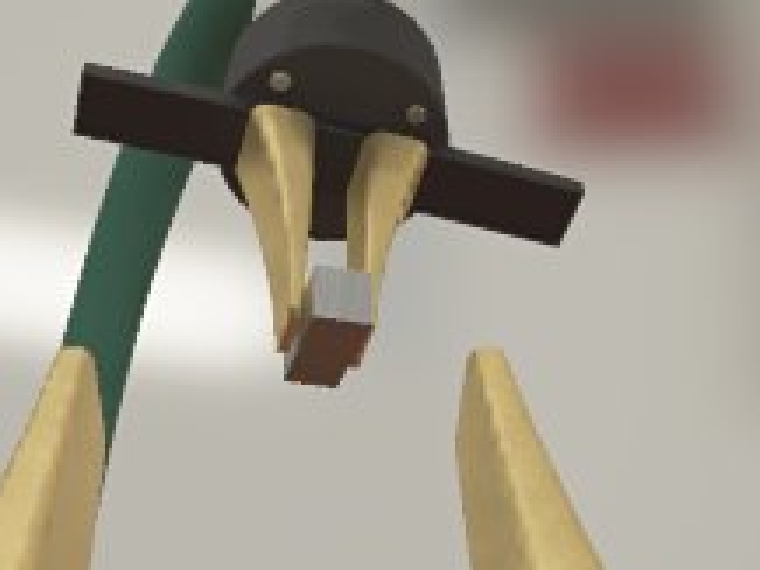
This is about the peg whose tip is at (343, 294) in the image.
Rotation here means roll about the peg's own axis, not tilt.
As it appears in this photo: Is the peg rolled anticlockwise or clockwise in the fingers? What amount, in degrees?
5 deg anticlockwise
